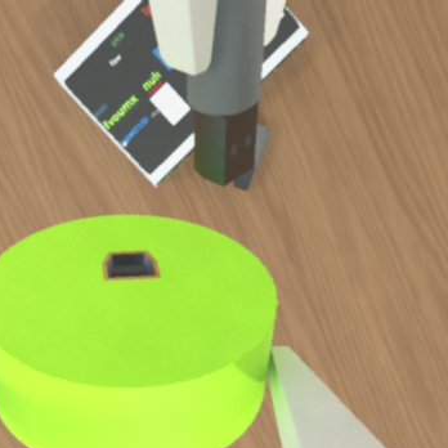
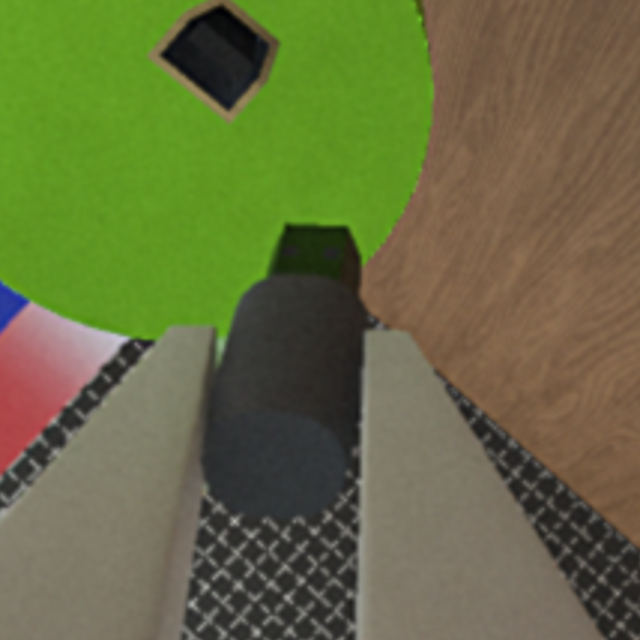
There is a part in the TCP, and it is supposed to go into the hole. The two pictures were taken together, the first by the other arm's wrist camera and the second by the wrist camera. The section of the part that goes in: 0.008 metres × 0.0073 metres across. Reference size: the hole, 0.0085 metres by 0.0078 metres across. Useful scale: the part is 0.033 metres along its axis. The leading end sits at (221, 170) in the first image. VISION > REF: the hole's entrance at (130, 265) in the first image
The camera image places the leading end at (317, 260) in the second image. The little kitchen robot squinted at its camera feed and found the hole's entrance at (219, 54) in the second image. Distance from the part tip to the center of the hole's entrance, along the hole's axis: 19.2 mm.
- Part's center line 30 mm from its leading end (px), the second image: (278, 441)
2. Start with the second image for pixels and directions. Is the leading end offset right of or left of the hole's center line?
Right
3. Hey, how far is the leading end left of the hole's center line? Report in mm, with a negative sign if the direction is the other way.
-10.6
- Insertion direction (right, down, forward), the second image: [0.00, -0.54, 0.84]
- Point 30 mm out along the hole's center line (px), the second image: (197, 183)
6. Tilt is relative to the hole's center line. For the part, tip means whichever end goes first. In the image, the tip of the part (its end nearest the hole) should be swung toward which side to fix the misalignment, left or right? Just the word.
left
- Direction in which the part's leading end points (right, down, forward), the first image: [0.03, 0.70, 0.71]
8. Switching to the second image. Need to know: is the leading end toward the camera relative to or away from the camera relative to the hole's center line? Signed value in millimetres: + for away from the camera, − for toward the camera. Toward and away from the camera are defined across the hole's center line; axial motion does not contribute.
11.0
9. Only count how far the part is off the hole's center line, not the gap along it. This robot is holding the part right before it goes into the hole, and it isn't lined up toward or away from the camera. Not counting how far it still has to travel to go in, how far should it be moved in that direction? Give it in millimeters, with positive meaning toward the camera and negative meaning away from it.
+11.0 mm
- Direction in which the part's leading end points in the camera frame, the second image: [0.08, -0.54, 0.84]
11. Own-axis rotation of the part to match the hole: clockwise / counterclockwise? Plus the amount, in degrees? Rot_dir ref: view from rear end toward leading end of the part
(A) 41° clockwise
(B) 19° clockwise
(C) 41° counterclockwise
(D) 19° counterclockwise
A
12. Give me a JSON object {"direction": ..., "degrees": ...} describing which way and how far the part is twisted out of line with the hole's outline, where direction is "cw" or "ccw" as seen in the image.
{"direction": "ccw", "degrees": 41}
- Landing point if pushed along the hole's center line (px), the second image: (319, 174)
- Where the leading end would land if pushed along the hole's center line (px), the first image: (213, 269)
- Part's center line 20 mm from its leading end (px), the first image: (225, 46)
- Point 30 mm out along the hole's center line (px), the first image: (128, 101)
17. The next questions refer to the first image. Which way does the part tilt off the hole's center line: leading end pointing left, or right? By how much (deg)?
Right, 3°
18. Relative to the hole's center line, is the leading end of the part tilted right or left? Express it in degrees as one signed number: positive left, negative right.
-3
